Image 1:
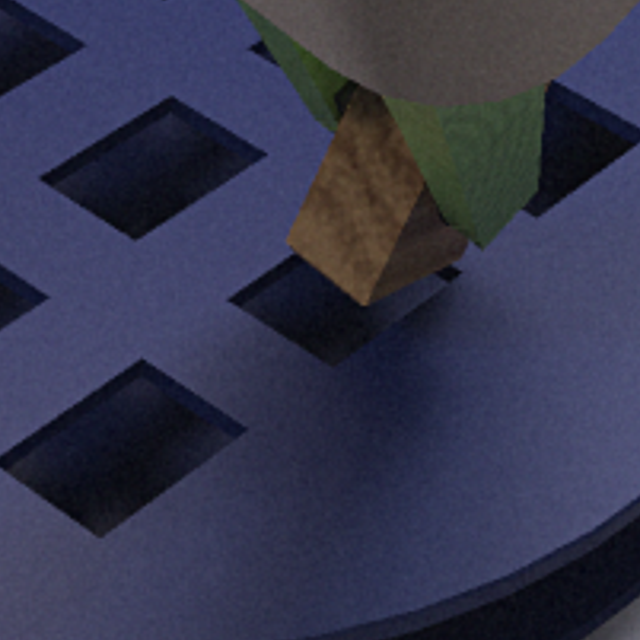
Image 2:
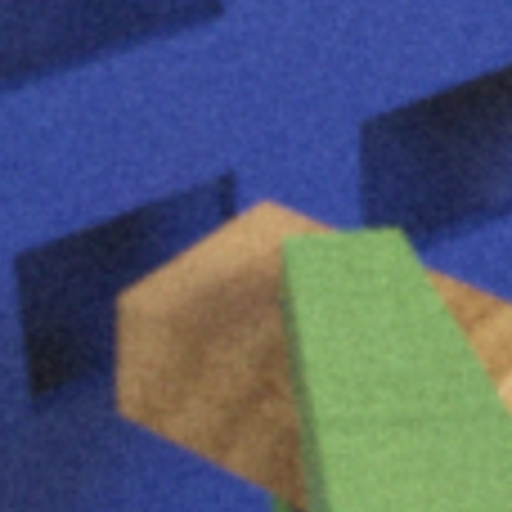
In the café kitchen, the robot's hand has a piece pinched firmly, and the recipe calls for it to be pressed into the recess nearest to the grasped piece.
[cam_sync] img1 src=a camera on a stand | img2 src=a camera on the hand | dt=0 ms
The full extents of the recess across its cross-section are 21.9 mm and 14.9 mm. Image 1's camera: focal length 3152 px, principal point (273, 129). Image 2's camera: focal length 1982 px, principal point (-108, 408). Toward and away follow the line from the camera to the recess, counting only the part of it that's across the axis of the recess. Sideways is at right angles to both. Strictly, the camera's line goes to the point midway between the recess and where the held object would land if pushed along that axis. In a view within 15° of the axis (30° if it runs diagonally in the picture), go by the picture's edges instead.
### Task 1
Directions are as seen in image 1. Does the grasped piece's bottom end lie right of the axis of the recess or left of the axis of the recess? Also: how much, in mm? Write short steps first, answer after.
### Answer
Tip at (371, 256), recess at (346, 286)
Gap along the axis ≈ 3.0 mm
Pushed straight in, it lands at (368, 277)
Its miss has a component of 21.7 px right
Scale that way ≈ 9.32 px/mm
Offset = 21.7 / 9.32 = 2.3 mm
Final answer: right, 2.3 mm
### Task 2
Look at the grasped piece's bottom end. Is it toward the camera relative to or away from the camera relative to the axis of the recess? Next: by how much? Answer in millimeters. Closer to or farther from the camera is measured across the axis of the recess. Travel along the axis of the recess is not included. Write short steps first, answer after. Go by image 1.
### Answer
Image 1: tip at (371, 256), recess at (346, 286)
Image 2: tip at (184, 302), recess at (134, 292)
Let g be the gap along the axis, d the offset away from image 1's camera, and s the offset to the right in image 1
s ≈ 2.3 mm
In image 1 it looks 3.4 mm out along the axis: 0.76 g + 0.65 d = 3.4
In image 2 it looks -1.3 mm across the axis (down is positive): -0.98 d + 0.2 s = -1.3
Solving: g = 2.9 mm, d = 1.8 mm
Final answer: away, 1.8 mm
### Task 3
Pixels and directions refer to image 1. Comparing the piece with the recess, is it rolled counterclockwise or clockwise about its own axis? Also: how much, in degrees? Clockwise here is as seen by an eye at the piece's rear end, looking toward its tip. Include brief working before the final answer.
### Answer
Across its tip, its midline runs from (338, 230) to (405, 283)
Matched to the recess, that would run from (338, 230) to (404, 283)
So it's rolled about 1° counterclockwise
Final answer: counterclockwise, 1 degree
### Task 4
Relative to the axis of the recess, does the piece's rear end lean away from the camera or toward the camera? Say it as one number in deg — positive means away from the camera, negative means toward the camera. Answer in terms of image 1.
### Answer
7
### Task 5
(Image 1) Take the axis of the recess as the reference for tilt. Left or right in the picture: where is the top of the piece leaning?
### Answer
Right
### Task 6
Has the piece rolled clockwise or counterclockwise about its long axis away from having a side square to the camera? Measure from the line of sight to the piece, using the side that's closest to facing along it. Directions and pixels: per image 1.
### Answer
clockwise
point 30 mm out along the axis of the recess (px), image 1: (373, 62)
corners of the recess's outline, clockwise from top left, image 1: (226, 299), (358, 208), (463, 272), (333, 368)
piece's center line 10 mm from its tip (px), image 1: (406, 183)
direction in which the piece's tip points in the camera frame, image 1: [-0.35, 0.79, 0.51]
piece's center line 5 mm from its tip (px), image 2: (232, 324)
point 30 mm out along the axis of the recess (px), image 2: (379, 430)
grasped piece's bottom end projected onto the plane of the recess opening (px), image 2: (162, 290)
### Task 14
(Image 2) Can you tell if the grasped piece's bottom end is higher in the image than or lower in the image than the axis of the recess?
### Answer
higher
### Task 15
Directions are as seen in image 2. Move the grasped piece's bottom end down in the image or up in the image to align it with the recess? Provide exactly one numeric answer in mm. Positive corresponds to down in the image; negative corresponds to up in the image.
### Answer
1.3
